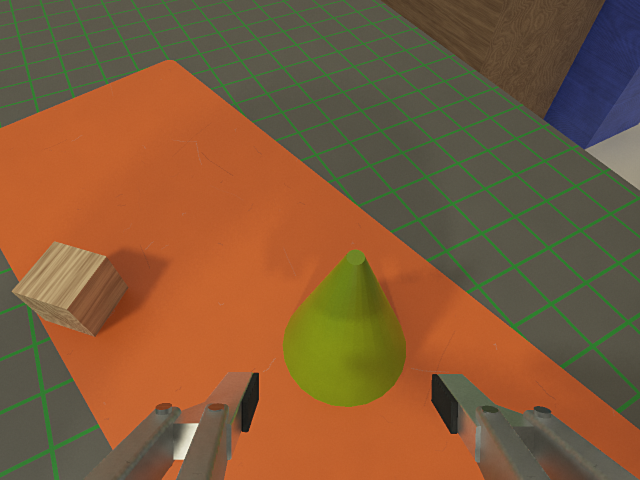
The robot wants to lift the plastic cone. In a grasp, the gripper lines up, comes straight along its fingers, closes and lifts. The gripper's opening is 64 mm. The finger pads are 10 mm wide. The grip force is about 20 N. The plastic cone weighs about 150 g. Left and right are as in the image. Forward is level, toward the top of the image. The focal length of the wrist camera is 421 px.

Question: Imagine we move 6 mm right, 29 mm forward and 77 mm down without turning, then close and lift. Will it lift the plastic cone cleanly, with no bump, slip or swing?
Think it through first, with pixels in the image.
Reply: Open fingertips: (289, 377) and (403, 378)
Their height above the table: 16 mm
Way in: clear.
The fingers overlap it by 9 mm from their tips.
They meet a corner or a slope.
That's too steep for friction to hold.
Answer: No
